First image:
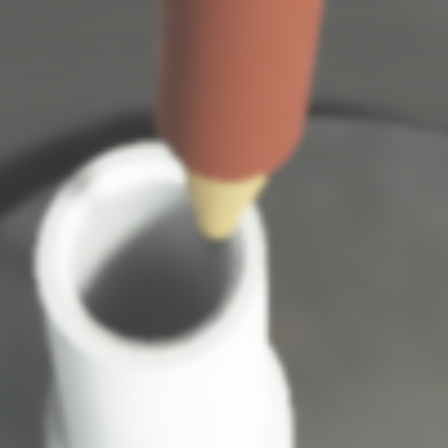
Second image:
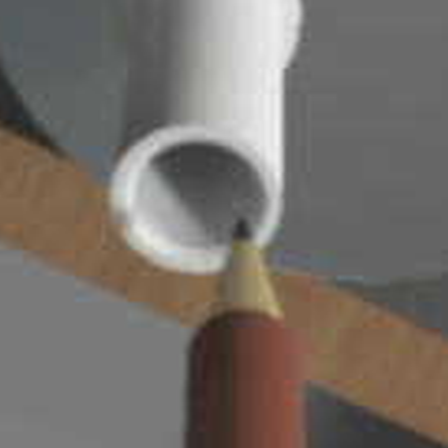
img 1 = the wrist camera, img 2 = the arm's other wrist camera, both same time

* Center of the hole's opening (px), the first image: (151, 254)
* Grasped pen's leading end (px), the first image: (214, 248)
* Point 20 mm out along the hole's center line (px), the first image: (140, 151)
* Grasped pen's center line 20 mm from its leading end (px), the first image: (226, 136)
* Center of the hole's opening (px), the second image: (196, 201)
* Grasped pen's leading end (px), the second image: (242, 221)
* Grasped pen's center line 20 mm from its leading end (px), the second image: (243, 331)
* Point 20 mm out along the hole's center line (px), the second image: (189, 314)
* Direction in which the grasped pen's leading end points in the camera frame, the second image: [-0.02, -0.67, 0.74]
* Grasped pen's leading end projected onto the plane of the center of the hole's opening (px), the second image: (243, 175)
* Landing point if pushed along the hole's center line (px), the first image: (216, 290)

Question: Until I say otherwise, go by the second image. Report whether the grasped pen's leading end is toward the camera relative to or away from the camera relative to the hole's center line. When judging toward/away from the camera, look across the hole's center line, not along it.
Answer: Toward

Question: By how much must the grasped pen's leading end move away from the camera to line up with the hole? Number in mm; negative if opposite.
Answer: 3.3

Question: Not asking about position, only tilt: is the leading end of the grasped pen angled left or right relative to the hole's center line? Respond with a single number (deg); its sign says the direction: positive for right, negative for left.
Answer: -0.9

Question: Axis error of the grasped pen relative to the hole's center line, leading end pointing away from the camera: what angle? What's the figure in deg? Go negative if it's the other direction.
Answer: 3.4

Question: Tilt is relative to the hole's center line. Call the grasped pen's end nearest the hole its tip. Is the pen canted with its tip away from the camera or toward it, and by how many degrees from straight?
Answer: Tip away from the camera, 3.4°

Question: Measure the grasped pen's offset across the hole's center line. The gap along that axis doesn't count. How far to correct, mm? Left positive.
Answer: 4.8 mm

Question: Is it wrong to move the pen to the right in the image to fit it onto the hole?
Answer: Yes

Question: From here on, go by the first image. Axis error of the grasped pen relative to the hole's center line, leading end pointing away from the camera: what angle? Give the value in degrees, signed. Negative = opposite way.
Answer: -0.4

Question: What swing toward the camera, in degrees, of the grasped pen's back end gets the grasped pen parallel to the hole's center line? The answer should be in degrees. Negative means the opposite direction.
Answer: 0.4
